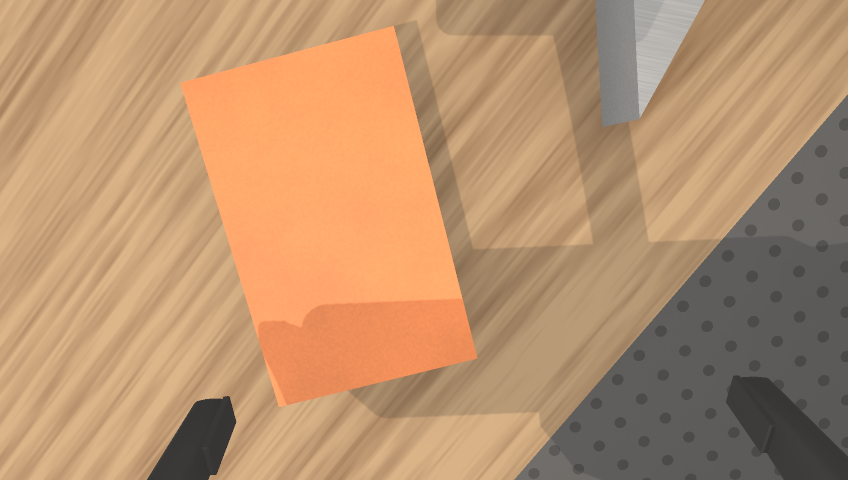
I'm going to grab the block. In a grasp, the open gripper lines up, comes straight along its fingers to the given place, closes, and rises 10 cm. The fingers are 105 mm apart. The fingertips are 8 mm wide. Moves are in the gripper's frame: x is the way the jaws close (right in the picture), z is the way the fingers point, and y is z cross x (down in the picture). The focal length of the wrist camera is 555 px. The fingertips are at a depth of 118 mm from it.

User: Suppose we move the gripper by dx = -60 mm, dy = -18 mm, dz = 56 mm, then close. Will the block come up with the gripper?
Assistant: No

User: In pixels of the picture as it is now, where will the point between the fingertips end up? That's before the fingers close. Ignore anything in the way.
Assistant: (250, 221)

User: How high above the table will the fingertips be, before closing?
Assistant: 15 mm

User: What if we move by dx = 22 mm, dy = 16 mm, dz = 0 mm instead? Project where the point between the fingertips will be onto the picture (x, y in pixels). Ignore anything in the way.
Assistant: (577, 449)

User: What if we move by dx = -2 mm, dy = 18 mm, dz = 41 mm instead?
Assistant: (457, 345)

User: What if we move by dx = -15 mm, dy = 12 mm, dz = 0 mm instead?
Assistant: (414, 441)

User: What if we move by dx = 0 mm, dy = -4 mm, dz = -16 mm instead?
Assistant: (490, 443)
